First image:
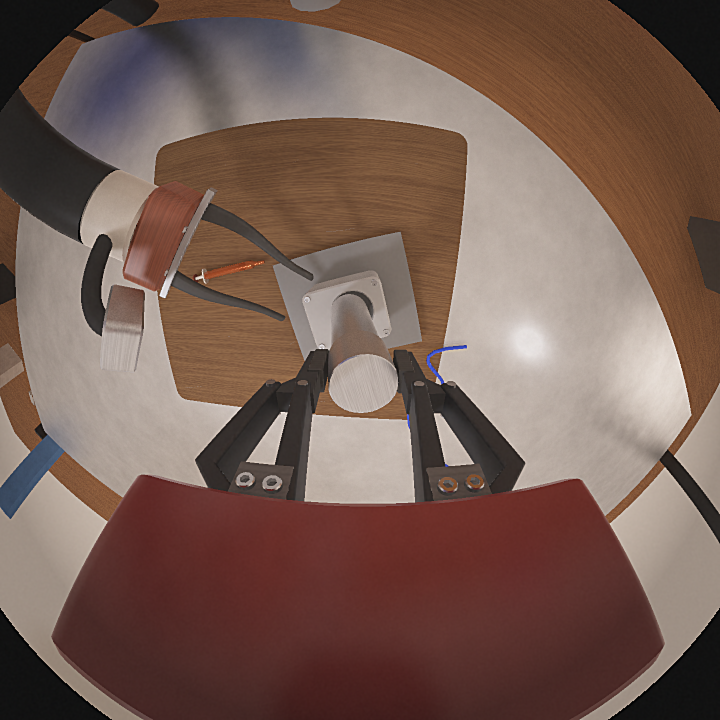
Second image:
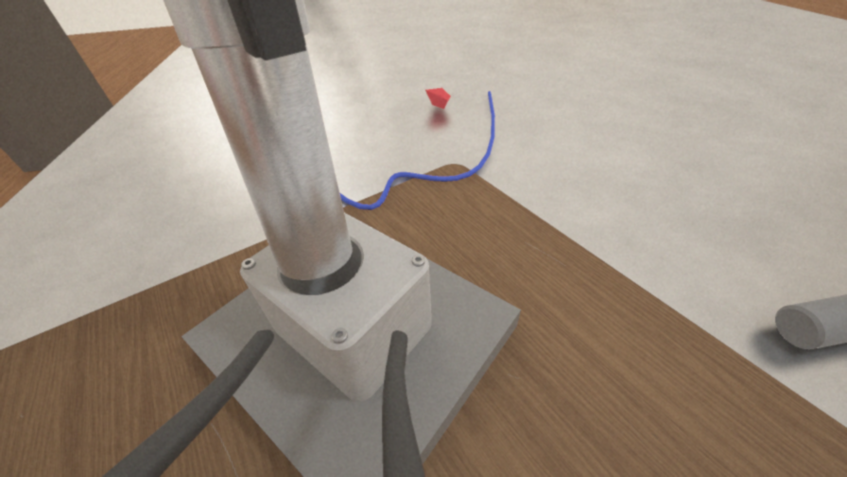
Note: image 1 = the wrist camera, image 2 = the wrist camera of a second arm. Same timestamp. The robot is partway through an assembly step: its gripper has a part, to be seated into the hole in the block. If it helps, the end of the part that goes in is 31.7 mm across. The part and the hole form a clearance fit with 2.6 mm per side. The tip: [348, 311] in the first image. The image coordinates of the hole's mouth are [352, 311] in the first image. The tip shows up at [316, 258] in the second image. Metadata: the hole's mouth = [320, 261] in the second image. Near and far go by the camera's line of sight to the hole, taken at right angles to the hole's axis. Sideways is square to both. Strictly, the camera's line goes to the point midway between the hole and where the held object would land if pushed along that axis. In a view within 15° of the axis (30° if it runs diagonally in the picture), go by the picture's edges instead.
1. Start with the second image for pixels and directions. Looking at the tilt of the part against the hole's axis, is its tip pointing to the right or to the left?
left
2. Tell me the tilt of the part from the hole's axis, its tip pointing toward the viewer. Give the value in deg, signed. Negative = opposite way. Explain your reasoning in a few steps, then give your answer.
Tip at [316, 258]
50 mm back along its center line: [283, 148]
If it were straight, that would be at [279, 157]
The difference has a component of 8.5 px away from the viewer
At about 1.39 px/mm, that's 8.5 / 1.39 = 6.1 mm
Its rear end leans asin(6.1 / 50) = 7° that way, so its tip points toward the viewer
So: 7
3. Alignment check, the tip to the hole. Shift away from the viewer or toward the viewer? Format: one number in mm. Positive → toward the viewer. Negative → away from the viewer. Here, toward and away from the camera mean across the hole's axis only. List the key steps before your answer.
The second image: tip at [316, 258], hole at [320, 261]
The first image: tip at [348, 311], hole at [352, 311]
Let g be the gap along the axis, d the offset away from the second image's camera, and s the offset to the right in the second image
s ≈ -1.4 mm
In the second image it looks 1.8 mm out along the axis: 0.72 g + 0.69 d = 1.8
In the first image it looks -3.4 mm across the axis (right is positive): 1.0 d - 0.09 s = -3.4
Solving: g = 5.9 mm, d = -3.5 mm
So: -3.5
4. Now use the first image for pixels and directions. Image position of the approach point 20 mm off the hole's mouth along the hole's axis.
[351, 318]
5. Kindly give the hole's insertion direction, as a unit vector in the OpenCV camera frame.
[0.01, -0.43, 0.90]
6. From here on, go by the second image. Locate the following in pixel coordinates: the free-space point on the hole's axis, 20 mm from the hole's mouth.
[309, 228]
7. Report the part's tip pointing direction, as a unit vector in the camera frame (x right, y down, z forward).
[0.06, 0.80, 0.59]
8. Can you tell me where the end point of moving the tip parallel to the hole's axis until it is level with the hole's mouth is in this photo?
[319, 267]
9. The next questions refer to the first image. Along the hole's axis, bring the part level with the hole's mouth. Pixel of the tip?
[349, 309]
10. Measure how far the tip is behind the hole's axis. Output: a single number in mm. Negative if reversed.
-1.6
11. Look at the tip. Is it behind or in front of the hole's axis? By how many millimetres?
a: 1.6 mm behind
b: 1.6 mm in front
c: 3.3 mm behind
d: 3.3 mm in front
b
